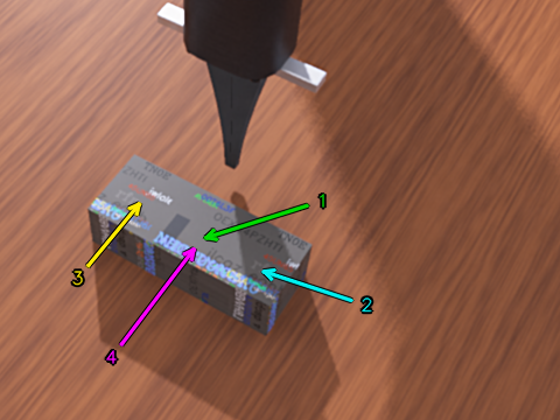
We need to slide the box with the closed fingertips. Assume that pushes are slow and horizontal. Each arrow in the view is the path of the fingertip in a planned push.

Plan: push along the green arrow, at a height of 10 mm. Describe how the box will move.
It slides along with almost no turn.
